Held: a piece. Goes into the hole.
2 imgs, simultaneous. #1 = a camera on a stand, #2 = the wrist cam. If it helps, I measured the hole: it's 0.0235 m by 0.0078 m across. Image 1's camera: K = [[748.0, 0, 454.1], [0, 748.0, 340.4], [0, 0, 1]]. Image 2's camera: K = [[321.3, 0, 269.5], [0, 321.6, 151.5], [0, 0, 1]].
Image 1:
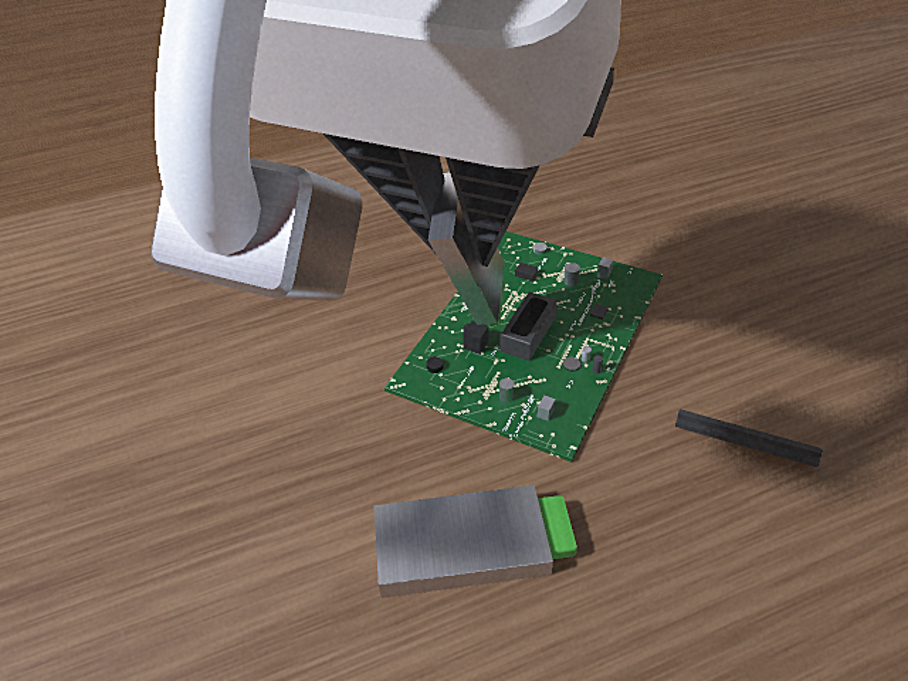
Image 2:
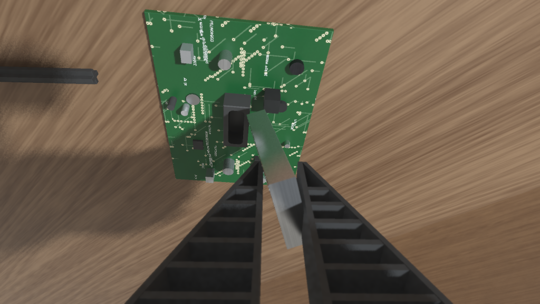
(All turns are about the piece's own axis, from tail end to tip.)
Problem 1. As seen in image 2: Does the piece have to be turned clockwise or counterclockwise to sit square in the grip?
clockwise

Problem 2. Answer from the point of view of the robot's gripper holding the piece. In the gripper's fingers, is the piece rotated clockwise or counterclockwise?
counterclockwise
